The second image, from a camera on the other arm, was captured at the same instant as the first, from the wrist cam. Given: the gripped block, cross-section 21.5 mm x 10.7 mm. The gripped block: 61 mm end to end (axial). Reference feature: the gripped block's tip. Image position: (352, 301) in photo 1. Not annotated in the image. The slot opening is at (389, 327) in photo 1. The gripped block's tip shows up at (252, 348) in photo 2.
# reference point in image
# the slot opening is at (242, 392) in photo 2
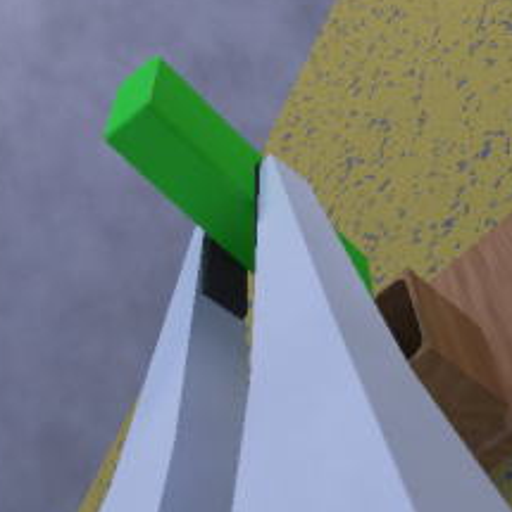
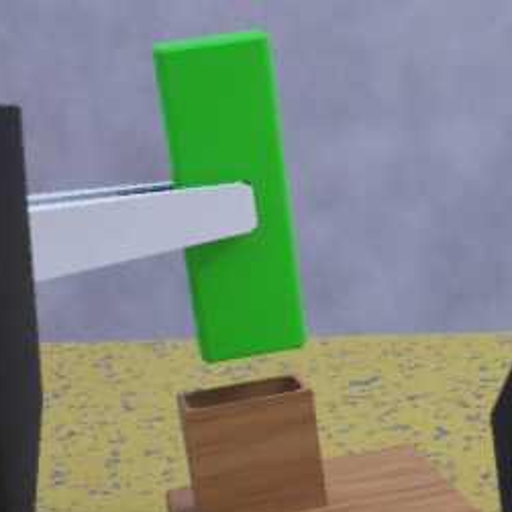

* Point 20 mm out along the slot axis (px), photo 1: (319, 274)
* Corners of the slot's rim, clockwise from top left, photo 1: (358, 311), (403, 273), (425, 346), (374, 385)
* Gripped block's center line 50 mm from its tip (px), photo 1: (174, 135)
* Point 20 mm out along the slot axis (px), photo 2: (228, 296)
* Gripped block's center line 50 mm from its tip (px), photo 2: (217, 99)
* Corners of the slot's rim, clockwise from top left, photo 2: (182, 394), (292, 374), (305, 389), (190, 410)
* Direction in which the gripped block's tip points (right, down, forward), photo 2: [0.12, 0.90, 0.41]
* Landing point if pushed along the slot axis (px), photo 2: (258, 386)
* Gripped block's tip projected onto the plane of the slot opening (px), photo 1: (379, 322)
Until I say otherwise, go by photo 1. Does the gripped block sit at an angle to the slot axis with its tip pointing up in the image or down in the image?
Down
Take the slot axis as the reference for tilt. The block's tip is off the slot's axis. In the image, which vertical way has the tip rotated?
Down
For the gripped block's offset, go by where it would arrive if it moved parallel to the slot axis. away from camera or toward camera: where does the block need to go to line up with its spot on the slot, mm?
toward camera, 4 mm
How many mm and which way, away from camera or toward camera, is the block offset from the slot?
4 mm away from the camera.
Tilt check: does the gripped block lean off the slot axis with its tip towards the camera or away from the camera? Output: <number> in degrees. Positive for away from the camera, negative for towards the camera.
2
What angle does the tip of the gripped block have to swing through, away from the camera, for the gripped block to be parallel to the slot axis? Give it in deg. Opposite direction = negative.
-2
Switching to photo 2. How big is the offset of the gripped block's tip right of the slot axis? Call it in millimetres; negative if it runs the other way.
3
